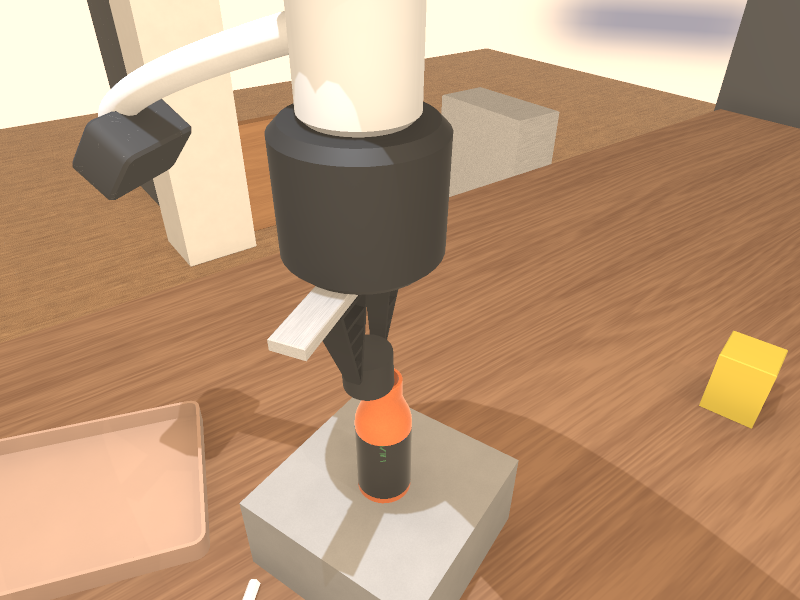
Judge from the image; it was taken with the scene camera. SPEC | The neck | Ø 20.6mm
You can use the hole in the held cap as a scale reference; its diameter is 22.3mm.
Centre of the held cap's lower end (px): (368, 382)
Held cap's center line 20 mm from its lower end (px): (366, 353)
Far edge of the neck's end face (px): (382, 365)
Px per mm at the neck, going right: 1.9
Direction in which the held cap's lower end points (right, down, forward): [0.02, 0.79, 0.61]
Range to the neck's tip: 30.7 cm
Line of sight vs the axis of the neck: 48 degrees
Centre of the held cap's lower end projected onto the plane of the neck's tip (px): (368, 384)
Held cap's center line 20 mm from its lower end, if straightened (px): (367, 351)
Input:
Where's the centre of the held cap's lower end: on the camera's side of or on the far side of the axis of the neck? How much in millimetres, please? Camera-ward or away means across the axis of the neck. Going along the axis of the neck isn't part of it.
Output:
Camera's side, 4.7 mm
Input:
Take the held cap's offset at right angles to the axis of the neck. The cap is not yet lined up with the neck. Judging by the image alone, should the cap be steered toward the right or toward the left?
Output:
Toward the right
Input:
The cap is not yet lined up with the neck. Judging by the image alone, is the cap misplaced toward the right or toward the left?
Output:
Toward the left
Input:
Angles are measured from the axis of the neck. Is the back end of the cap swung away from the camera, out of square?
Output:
No
